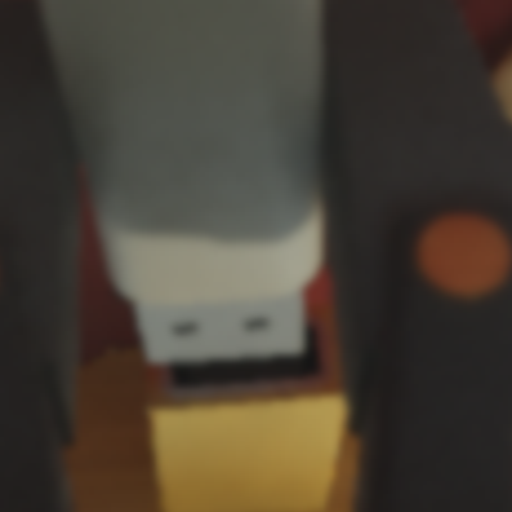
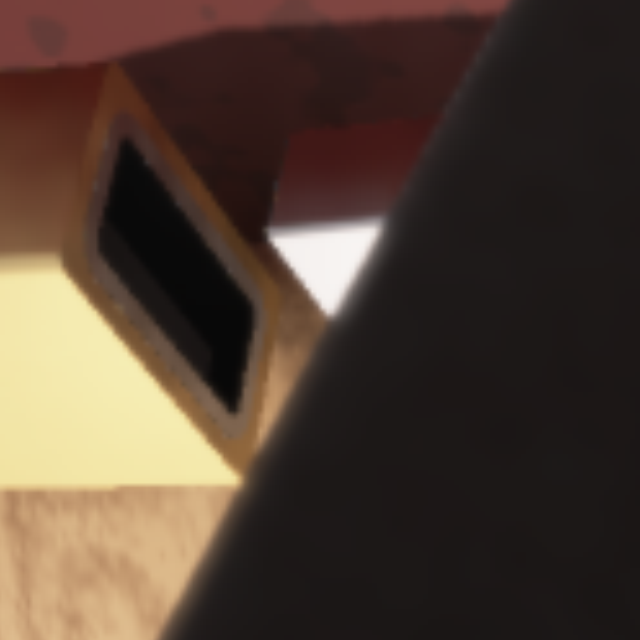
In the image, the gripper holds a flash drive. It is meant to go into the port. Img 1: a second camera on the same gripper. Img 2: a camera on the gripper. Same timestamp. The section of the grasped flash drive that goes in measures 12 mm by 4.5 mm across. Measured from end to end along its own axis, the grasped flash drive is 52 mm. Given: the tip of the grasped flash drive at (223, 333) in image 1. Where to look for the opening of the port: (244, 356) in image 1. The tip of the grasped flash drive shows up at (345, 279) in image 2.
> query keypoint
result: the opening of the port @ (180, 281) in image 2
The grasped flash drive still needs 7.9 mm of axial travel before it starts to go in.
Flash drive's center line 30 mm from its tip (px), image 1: (196, 113)
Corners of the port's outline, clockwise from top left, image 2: (122, 128), (256, 310), (236, 422), (93, 248)
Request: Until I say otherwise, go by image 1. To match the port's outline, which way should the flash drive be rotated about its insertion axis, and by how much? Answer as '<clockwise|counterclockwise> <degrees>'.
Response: counterclockwise 2
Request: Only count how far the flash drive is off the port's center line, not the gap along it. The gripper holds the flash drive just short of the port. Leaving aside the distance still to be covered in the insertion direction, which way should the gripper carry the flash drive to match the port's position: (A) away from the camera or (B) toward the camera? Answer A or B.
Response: A
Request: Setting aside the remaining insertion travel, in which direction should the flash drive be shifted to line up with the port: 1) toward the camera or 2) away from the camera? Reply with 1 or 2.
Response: 2
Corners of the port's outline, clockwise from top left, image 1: (167, 335), (315, 323), (323, 377), (171, 389)
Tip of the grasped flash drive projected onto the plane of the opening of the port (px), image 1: (223, 375)
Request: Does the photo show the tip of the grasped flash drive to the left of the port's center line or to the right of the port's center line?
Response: Left
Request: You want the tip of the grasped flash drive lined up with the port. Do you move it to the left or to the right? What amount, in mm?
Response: Right, 1.7 mm
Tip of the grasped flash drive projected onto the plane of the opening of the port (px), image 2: (150, 290)
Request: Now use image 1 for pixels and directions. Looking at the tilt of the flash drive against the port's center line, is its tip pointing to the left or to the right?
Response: Right
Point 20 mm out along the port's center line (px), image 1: (248, 237)
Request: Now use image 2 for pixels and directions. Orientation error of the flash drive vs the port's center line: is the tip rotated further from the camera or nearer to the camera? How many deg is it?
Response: Further, 3°
